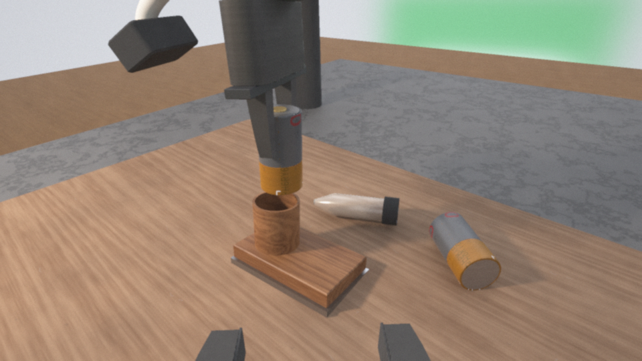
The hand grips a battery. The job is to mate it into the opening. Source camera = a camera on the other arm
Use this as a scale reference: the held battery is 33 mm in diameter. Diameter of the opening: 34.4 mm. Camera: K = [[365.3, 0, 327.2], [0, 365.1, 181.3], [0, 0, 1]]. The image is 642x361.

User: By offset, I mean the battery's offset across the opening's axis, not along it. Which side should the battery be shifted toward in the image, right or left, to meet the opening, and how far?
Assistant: Left, 4.7 mm
